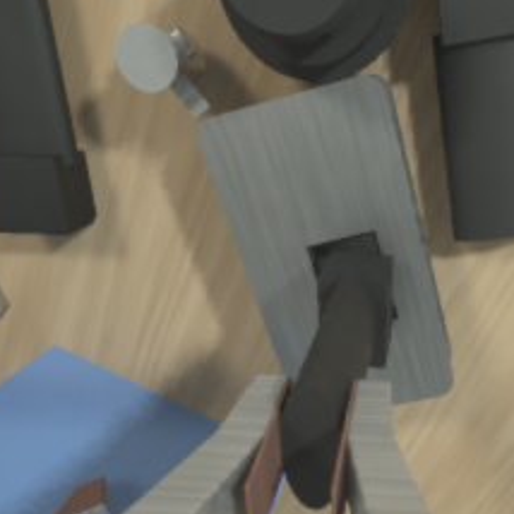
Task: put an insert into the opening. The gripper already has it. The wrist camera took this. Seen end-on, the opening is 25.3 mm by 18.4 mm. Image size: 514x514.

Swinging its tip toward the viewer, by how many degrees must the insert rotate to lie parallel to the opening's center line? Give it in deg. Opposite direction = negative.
-5
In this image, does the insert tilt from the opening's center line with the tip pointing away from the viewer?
no
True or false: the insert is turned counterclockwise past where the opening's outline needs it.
False
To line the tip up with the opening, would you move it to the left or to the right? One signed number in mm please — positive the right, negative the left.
-3
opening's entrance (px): (353, 283)
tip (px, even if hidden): (363, 290)
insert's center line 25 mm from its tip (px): (350, 330)
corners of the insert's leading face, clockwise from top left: (335, 253), (391, 256), (389, 326), (337, 322)
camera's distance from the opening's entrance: 18.0 cm
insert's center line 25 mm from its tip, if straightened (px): (353, 322)
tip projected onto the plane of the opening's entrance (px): (364, 288)
